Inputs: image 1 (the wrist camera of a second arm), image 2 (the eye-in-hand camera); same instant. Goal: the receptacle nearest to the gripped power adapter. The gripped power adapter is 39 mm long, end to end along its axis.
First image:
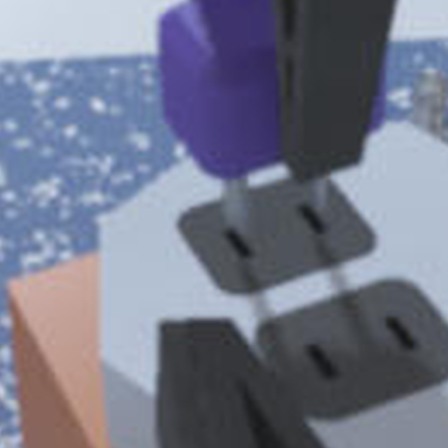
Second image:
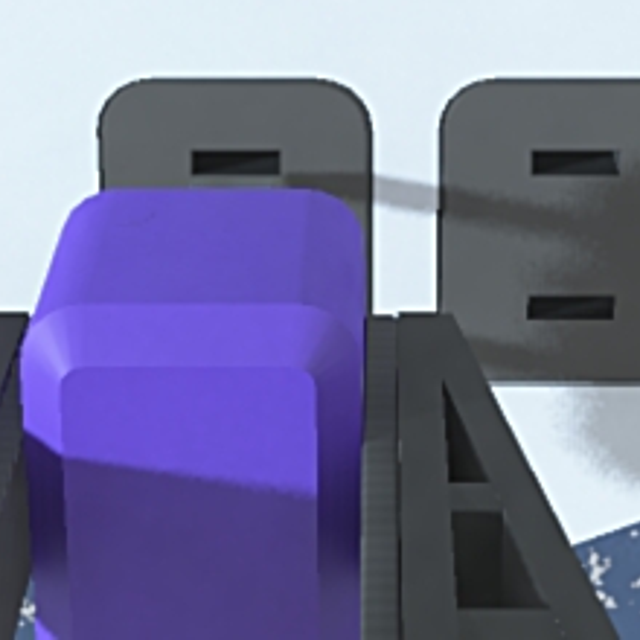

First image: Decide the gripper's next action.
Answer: It's lined up and straight, so slide it straight in.

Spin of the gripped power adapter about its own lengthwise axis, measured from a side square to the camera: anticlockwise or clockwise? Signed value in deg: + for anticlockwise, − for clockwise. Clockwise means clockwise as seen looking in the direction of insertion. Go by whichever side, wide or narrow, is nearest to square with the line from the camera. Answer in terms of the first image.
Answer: 25.9

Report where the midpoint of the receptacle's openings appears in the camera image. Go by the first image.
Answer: (275, 231)

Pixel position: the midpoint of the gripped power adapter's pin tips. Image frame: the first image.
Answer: (274, 212)

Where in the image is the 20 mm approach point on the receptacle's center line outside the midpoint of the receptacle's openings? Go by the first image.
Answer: (273, 131)

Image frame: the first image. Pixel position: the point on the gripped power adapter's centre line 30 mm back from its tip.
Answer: (271, 57)

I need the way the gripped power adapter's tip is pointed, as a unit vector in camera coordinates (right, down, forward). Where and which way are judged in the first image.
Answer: [0.10, 0.81, 0.57]

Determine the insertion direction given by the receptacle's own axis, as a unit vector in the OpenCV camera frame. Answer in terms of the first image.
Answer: [0.10, 0.81, 0.57]

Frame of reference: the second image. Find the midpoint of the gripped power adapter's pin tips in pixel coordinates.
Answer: (234, 259)

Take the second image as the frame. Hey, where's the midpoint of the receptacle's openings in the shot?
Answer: (237, 235)

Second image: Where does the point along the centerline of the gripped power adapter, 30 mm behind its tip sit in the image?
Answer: (203, 465)

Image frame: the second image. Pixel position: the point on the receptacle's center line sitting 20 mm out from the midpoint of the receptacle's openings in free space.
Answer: (219, 358)

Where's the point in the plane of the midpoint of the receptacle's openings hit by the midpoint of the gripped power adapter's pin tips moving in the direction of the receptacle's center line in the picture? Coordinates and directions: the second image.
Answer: (237, 237)

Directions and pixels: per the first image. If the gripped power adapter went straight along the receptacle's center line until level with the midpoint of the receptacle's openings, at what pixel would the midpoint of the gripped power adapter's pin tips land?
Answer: (274, 231)

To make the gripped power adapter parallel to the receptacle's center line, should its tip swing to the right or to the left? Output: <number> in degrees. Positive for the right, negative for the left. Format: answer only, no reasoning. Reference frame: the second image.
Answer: 0.0
